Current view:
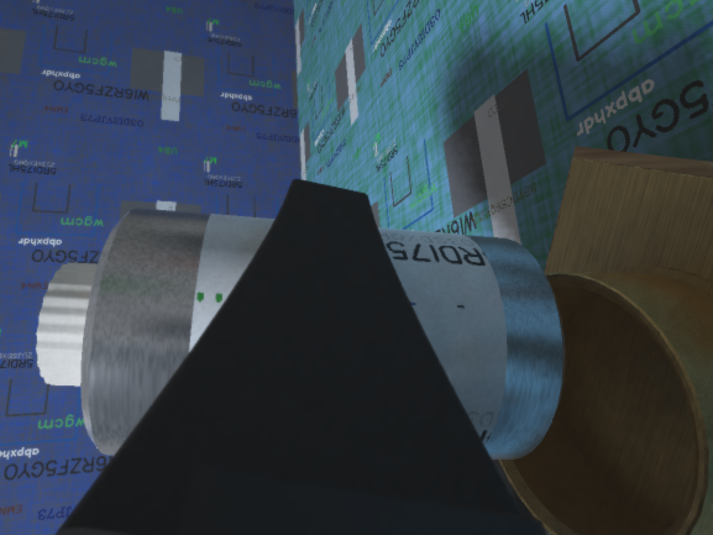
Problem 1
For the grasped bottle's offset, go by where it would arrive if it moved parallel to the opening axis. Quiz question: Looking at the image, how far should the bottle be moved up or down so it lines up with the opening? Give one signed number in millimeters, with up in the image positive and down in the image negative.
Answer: -15.1 mm
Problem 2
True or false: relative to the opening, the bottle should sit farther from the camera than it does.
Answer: False
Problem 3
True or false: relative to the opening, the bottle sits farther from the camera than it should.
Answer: True
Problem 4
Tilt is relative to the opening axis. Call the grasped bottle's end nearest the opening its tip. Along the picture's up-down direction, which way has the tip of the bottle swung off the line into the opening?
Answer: Downward
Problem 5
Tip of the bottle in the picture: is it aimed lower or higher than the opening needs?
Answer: lower
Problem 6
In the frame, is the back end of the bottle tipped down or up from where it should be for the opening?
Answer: up
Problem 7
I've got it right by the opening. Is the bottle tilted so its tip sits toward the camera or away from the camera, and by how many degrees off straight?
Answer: Tip toward the camera, 8.0°
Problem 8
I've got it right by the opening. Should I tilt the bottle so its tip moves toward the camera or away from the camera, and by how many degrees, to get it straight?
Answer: Tip away from the camera, 8.0°
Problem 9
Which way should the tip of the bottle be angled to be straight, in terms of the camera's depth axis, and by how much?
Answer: Away from the camera, 8.0°
